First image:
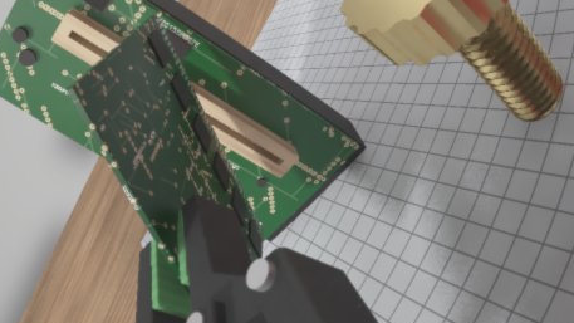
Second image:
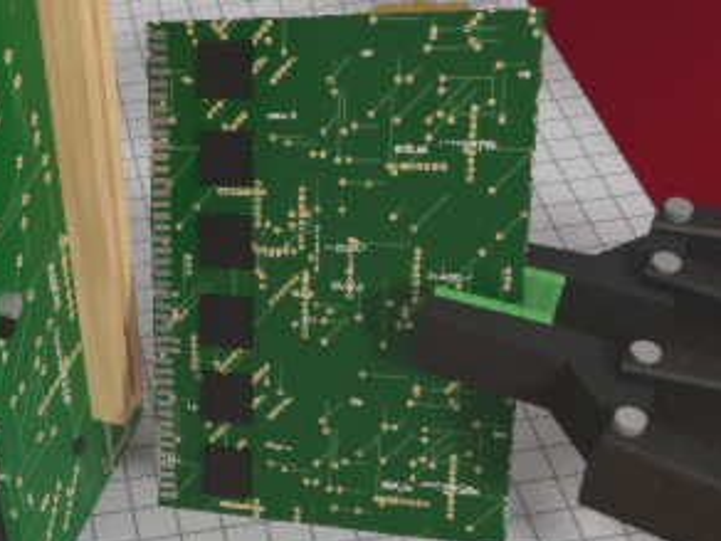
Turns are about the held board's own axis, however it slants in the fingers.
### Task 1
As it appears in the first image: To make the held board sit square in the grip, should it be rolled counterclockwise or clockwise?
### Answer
Counterclockwise

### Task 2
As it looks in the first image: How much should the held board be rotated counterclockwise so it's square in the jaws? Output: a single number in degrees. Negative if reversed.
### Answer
29

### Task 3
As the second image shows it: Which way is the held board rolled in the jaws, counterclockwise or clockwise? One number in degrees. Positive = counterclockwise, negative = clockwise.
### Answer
-29
